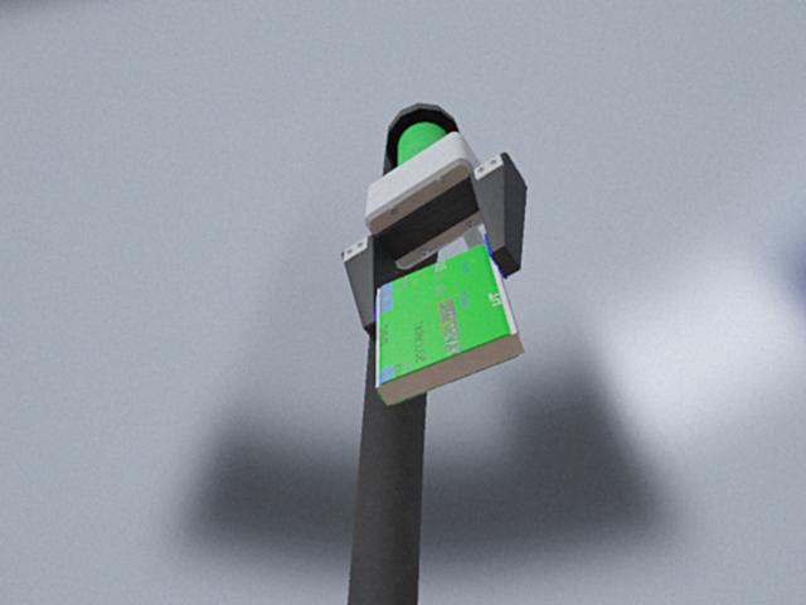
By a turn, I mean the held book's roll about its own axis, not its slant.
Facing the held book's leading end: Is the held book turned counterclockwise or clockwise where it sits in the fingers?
clockwise
